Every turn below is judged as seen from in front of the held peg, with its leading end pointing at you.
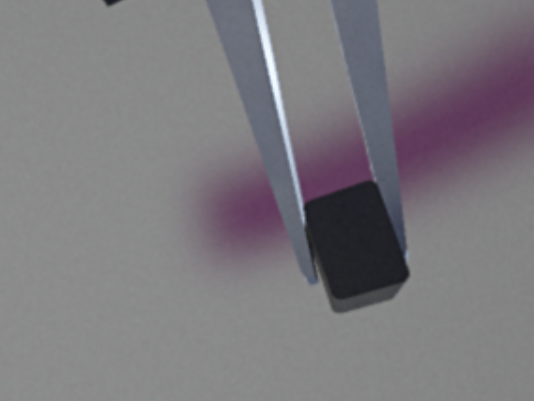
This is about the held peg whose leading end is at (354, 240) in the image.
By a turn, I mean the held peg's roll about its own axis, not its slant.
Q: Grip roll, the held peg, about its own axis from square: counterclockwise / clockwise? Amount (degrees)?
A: 5° counterclockwise
